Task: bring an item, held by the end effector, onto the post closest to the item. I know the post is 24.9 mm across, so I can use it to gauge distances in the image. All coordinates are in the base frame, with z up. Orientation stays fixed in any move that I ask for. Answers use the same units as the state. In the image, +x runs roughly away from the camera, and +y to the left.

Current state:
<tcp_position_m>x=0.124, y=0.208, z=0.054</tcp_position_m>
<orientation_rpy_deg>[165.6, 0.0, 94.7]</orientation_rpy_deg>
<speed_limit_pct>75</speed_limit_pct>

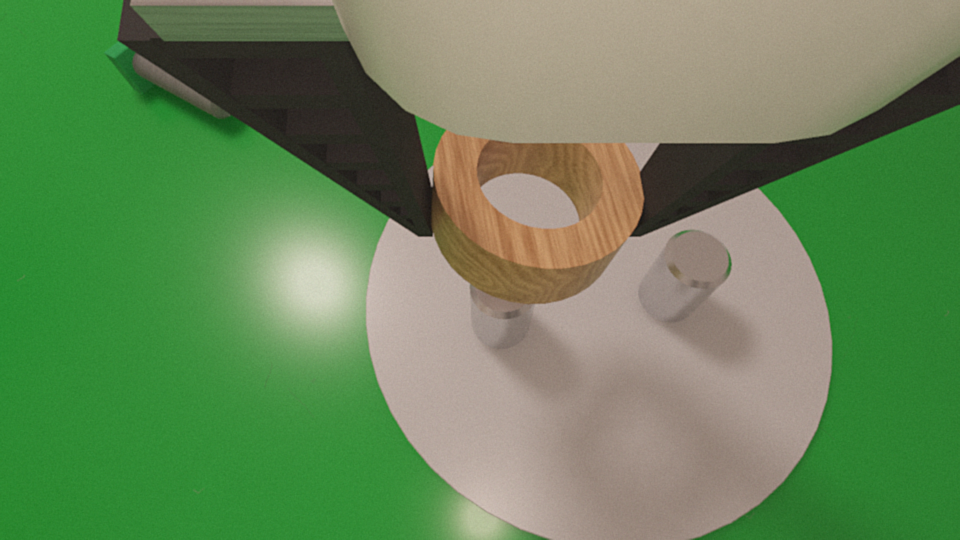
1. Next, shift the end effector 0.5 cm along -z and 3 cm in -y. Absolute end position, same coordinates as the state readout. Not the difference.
x=0.124, y=0.178, z=0.049

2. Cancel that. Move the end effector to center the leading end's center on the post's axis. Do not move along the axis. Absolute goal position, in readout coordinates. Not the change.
x=0.123, y=0.212, z=0.054

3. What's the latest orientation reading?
[165.6, 0.0, 94.7]
